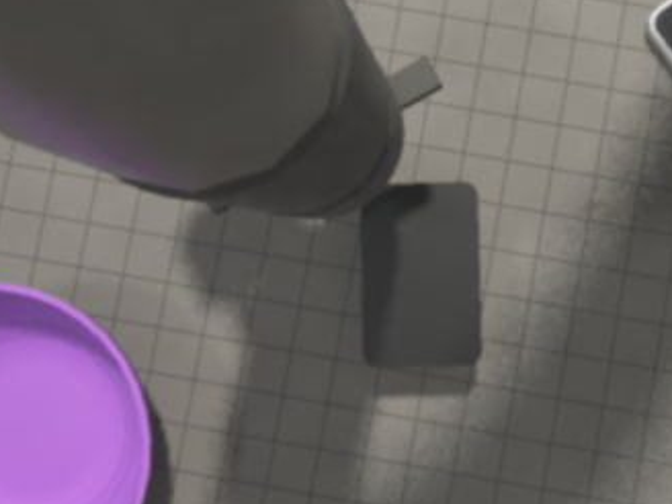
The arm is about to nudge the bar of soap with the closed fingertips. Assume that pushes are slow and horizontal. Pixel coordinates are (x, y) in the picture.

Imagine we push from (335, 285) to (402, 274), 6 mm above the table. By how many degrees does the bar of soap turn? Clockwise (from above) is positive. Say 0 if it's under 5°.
0
